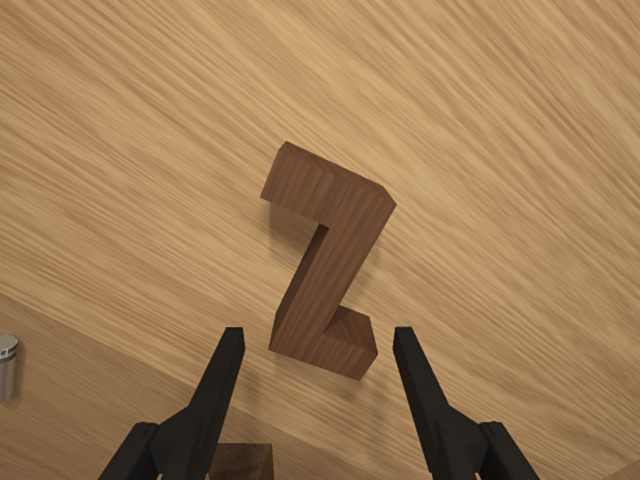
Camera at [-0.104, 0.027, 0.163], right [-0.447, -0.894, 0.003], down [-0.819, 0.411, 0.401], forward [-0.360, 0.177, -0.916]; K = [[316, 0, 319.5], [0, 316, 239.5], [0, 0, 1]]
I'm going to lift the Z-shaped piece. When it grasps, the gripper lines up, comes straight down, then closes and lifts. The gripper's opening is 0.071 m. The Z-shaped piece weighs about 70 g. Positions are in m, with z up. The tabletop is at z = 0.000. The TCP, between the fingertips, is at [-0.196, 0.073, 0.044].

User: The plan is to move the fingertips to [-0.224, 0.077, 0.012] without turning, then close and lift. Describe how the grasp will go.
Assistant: It slips out as the fingers close.

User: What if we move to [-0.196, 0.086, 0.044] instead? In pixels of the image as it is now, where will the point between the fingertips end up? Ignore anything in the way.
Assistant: [295, 348]
